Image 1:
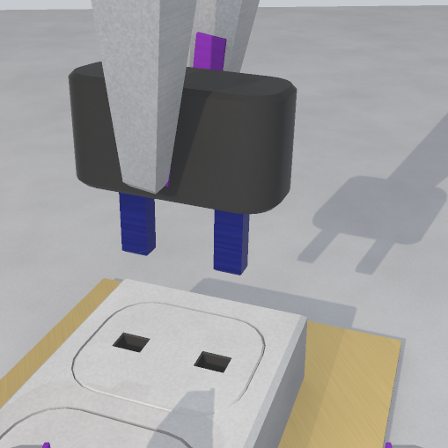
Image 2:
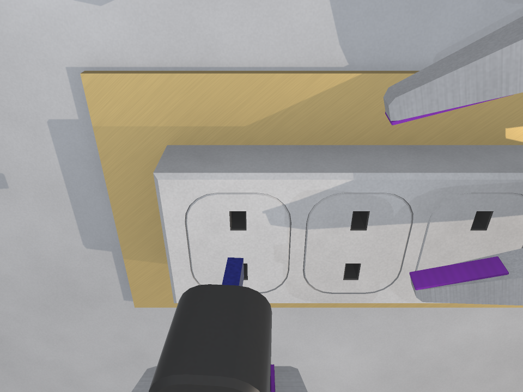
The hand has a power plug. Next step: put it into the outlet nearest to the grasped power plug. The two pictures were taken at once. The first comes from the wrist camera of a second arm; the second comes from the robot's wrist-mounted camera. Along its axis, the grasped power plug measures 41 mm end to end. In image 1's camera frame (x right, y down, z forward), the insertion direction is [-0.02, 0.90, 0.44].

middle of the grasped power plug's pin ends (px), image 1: x=183, y=260
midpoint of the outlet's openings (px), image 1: x=171, y=351
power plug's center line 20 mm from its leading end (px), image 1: x=183, y=175
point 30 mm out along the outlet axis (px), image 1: x=163, y=246
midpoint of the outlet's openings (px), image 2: x=239, y=247
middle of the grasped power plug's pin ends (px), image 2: x=237, y=297
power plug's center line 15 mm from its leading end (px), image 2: x=230, y=342
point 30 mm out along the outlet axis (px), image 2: x=233, y=315
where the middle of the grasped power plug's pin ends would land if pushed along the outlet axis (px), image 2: x=241, y=234
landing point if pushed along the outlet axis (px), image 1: x=189, y=359
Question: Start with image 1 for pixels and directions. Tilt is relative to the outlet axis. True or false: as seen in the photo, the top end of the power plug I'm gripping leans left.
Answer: False
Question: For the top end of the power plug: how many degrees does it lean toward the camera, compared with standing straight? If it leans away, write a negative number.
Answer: -3°
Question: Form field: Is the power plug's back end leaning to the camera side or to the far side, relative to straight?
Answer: The back end leans 3° to the far side.
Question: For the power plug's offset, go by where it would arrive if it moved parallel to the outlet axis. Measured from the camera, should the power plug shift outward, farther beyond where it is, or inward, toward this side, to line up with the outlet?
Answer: Outward
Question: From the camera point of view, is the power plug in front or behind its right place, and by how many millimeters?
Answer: In front, 4 mm
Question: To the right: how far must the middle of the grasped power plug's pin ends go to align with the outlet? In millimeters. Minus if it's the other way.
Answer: -4
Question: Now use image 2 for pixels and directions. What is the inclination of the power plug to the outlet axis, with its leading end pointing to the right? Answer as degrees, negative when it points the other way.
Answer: 4
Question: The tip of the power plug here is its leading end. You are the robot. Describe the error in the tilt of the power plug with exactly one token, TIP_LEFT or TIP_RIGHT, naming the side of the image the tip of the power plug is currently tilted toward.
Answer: TIP_RIGHT
